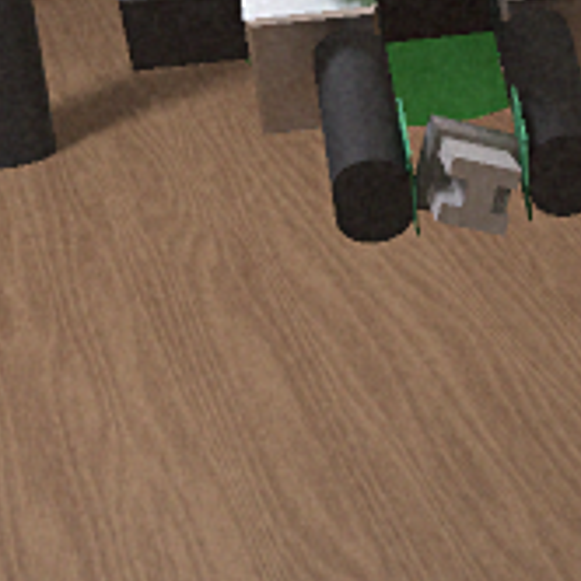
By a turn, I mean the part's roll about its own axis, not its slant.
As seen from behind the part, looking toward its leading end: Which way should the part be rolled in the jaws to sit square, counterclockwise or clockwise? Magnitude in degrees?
clockwise, 21.1°

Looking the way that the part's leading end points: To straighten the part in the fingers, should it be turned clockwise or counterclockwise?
clockwise
